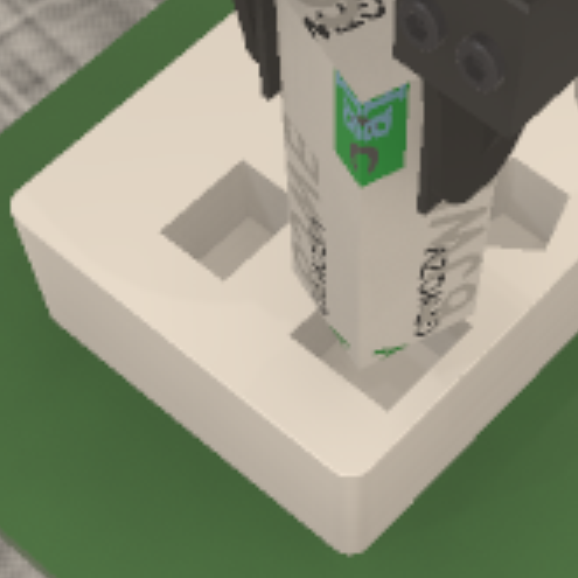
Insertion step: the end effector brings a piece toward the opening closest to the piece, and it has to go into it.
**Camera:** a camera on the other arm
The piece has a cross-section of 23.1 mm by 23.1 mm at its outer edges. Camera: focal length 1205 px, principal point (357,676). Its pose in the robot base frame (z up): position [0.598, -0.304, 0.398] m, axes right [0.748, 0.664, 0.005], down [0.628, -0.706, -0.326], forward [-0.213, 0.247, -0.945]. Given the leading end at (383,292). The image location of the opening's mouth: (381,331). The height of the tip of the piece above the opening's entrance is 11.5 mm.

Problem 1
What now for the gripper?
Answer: Roll the piece 19 degrees counterclockwise, as seen from its rear end. Then slide it straight in.
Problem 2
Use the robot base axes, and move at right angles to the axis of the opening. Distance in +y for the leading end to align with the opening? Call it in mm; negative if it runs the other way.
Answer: 0.0
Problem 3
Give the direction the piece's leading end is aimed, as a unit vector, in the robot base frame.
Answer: [0.00, 0.00, -1.00]
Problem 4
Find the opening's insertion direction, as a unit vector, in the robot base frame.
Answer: [0.00, 0.00, -1.00]
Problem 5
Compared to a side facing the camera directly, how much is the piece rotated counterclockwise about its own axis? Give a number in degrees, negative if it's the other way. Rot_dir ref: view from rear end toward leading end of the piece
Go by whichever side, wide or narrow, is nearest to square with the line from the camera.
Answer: 32
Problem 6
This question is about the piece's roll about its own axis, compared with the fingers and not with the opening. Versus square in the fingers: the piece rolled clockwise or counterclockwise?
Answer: Clockwise
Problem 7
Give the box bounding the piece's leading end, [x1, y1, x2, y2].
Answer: [293, 218, 474, 370]
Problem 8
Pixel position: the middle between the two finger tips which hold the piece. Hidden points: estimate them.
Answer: (384,118)
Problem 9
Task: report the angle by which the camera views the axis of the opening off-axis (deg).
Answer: 35 degrees
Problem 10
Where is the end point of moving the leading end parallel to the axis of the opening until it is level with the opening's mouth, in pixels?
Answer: (381,331)
